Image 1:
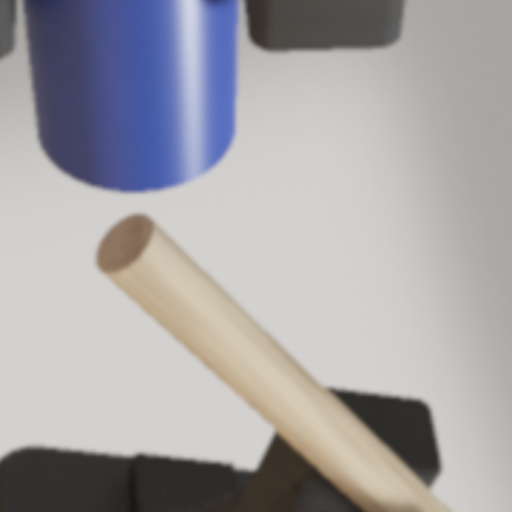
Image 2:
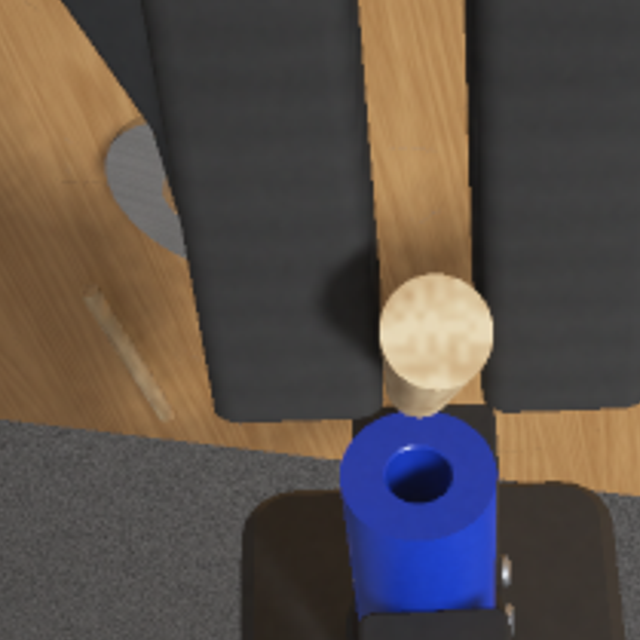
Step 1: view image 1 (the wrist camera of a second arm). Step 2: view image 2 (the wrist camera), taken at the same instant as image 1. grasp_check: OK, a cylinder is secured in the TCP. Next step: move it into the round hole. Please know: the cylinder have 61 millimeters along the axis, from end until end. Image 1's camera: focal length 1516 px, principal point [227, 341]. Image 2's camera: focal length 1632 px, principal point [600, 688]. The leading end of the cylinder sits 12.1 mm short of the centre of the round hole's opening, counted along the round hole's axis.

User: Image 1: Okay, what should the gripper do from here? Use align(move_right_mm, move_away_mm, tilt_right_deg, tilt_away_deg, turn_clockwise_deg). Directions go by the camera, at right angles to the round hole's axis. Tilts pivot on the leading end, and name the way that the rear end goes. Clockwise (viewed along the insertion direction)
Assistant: align(1.4, 0.4, -35, 2, 0)
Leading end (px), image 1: [124, 243]
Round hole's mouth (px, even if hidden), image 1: [136, 124]
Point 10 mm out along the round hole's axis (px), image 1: [141, 219]
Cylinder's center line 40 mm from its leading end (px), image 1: [372, 476]
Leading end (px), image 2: [418, 383]
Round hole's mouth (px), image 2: [418, 474]
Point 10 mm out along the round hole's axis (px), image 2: [415, 411]
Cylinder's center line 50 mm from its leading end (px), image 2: [431, 346]
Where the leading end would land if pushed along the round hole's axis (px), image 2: [422, 461]
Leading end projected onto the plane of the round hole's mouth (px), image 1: [117, 128]

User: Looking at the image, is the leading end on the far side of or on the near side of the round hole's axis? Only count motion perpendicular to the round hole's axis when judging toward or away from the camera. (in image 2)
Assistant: Far side

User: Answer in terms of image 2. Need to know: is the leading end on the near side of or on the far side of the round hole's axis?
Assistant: Far side
